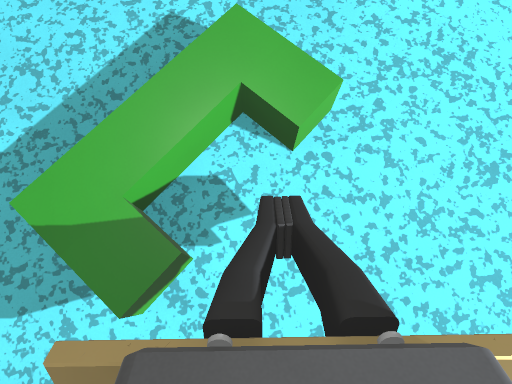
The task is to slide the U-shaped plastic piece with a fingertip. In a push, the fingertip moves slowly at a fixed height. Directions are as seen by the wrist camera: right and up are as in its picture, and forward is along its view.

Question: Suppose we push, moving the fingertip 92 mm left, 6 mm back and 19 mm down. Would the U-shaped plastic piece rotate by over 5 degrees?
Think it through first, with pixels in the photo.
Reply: The push goes from [280, 212] to [20, 267].
In the photo, it goes mostly left.
The center of mass is at [183, 142]. Projected to the push's height, it's at [180, 136].
The push's line passes below the center of mass.
Pushing left, below the center of mass, turns it clockwise.
Answer: Yes.

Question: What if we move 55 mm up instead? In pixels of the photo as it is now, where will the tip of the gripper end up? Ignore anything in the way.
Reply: [280, 65]
